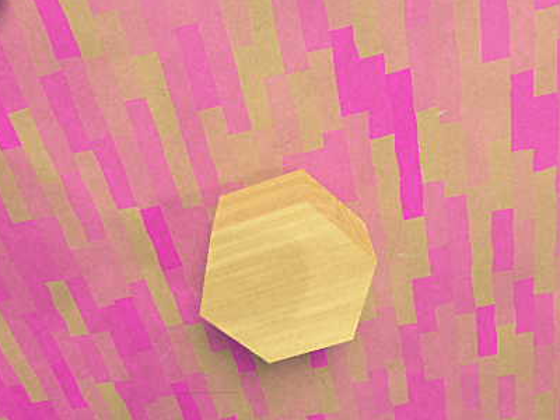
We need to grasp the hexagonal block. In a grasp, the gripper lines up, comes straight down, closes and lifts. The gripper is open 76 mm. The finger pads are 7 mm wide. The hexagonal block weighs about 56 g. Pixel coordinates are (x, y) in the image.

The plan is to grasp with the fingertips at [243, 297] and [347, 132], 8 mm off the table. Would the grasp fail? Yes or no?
Yes
